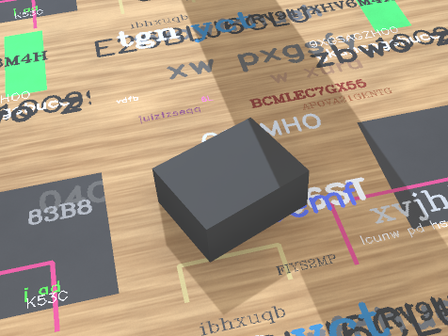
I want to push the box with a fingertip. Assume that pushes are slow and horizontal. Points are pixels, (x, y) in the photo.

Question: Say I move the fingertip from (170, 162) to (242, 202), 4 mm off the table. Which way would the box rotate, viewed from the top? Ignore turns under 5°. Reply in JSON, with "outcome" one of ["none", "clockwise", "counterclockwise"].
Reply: {"outcome": "none"}
